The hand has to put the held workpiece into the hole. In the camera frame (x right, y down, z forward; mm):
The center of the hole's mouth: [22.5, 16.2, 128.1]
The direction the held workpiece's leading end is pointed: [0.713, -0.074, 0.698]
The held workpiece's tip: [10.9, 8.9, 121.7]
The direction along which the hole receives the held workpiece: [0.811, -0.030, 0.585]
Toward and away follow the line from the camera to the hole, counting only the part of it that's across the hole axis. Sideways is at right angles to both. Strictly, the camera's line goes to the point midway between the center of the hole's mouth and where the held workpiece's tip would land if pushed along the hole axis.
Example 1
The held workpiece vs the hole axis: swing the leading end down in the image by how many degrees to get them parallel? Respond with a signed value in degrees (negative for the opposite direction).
3.9
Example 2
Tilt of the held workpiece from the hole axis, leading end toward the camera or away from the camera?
away
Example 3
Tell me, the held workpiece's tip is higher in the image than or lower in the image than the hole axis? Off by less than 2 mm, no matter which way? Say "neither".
higher
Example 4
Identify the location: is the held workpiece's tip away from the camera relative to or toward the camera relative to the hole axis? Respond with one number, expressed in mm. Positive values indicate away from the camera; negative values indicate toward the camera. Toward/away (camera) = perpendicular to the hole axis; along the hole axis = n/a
0.4
